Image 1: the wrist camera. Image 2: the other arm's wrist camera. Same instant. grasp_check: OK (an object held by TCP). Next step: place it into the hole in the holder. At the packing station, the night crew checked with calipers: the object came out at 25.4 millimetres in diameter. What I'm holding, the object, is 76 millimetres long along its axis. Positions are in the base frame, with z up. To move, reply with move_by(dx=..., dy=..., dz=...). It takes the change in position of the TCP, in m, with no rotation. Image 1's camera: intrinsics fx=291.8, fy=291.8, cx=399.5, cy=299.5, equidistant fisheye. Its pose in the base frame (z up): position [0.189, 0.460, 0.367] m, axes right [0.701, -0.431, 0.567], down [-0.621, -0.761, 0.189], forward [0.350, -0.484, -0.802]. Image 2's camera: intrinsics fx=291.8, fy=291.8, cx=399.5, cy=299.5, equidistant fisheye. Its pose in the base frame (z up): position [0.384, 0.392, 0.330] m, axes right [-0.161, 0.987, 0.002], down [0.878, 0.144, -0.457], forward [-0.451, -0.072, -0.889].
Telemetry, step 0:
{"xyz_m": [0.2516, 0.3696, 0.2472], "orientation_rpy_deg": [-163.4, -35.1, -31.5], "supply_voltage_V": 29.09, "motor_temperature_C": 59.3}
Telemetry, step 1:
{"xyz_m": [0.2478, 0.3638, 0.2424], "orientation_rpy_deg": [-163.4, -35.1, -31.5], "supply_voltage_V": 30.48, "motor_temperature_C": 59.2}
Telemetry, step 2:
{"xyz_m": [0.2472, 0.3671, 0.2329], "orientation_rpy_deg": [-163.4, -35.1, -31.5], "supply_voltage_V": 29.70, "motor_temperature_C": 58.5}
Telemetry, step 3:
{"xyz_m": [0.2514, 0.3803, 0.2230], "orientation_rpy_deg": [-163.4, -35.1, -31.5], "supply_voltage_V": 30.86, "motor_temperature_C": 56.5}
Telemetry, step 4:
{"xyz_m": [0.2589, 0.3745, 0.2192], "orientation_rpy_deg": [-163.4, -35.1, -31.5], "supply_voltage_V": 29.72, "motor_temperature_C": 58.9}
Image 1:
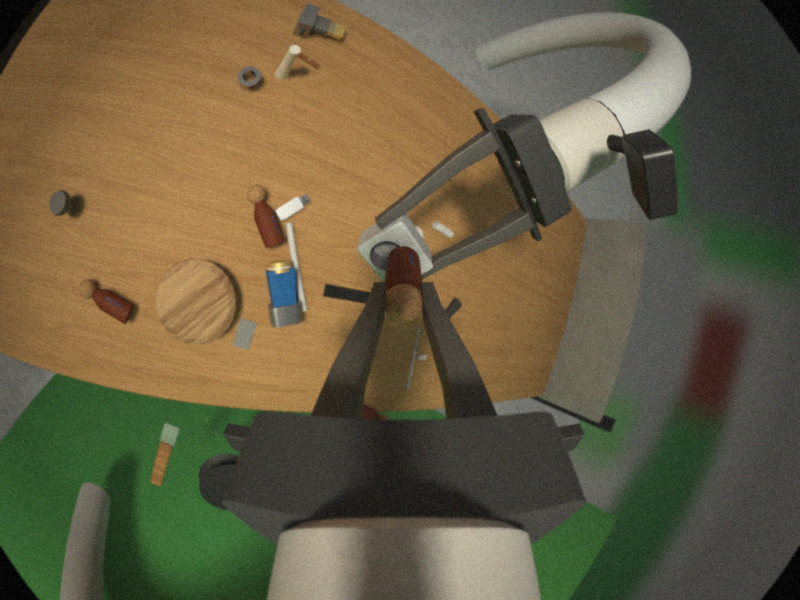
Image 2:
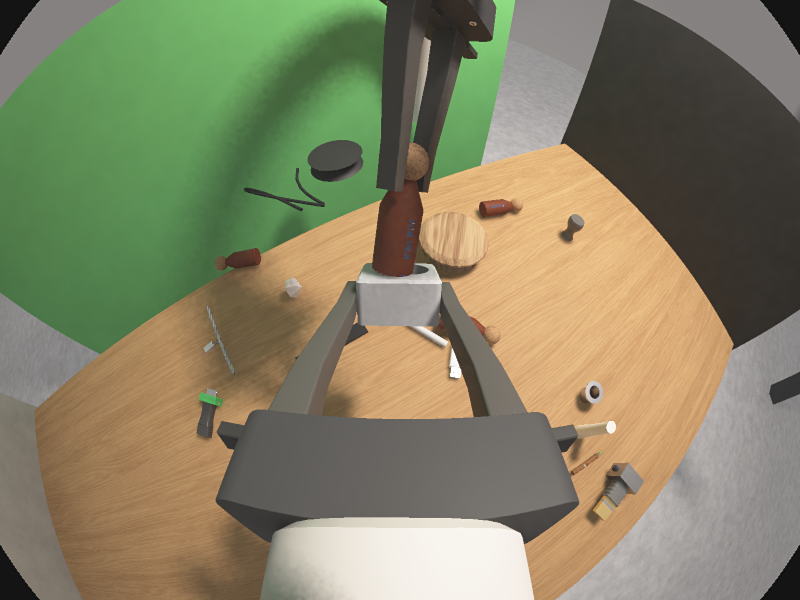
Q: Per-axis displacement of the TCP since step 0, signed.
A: [0.0073, 0.0049, -0.0280]

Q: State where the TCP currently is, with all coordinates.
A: [0.2589, 0.3745, 0.2192]
